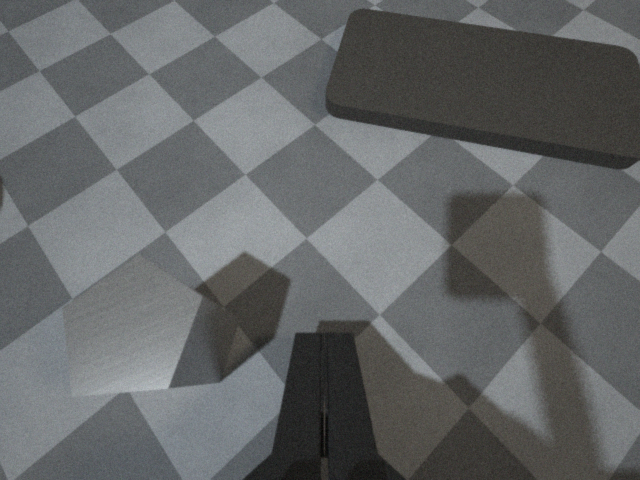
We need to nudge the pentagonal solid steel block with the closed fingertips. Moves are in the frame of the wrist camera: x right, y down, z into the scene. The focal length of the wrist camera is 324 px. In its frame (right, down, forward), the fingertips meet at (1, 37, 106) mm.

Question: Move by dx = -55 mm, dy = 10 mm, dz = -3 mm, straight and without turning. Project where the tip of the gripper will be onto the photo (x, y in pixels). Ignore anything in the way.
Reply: (151, 389)

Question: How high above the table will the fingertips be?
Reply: 10 mm

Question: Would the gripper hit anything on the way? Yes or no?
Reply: Yes

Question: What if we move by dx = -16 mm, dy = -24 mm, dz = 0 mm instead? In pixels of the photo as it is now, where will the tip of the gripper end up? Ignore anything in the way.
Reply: (274, 281)
